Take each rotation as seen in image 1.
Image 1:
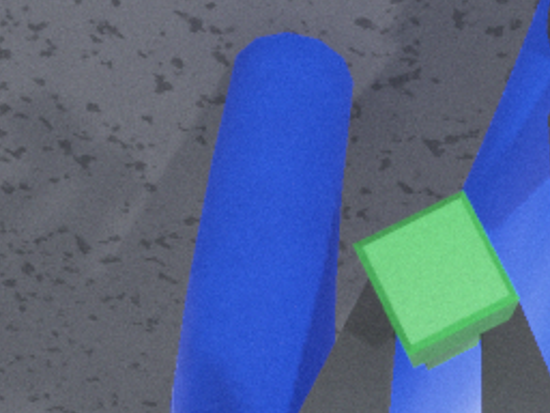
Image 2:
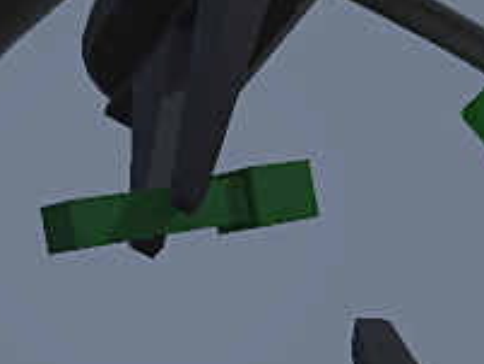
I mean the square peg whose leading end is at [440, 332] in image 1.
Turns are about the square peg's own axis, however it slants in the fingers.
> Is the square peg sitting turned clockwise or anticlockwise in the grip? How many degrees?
28° anticlockwise
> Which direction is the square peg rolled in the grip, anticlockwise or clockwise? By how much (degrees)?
28° anticlockwise
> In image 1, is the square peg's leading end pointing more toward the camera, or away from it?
away
